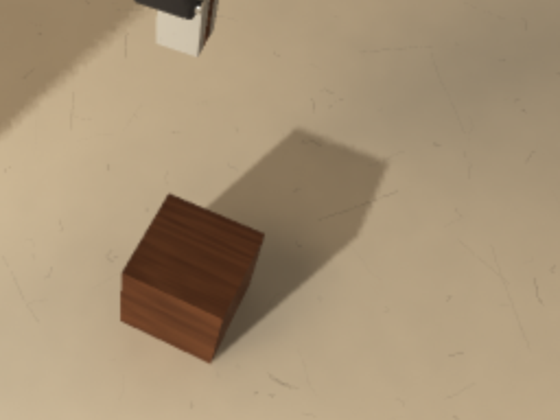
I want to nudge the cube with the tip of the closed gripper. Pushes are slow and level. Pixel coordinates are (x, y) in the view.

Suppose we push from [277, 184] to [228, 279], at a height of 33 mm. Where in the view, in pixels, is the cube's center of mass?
[189, 279]

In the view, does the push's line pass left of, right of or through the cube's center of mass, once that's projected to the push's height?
Right of it

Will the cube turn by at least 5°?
Yes.
